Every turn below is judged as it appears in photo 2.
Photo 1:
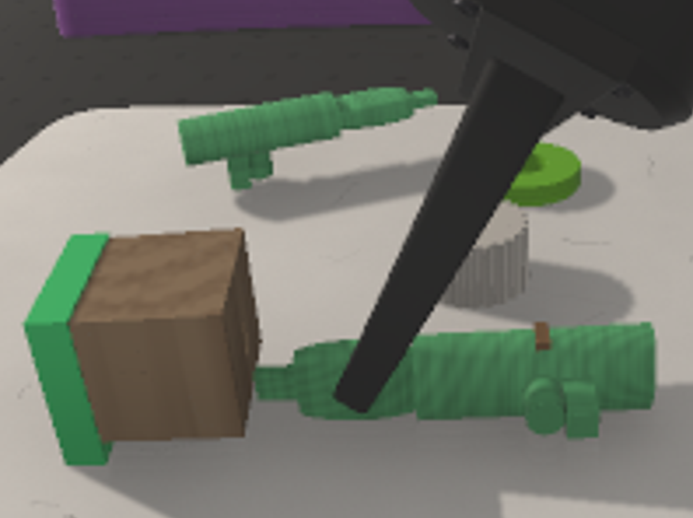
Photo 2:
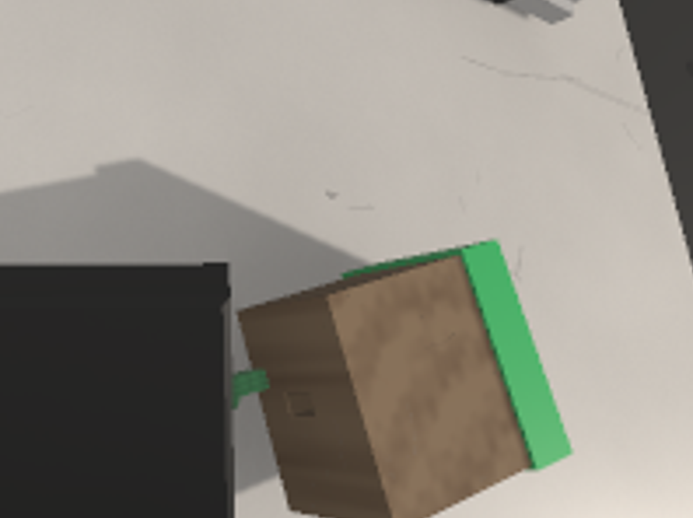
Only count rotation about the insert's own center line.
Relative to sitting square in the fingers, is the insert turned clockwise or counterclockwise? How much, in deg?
counterclockwise, 27.9°
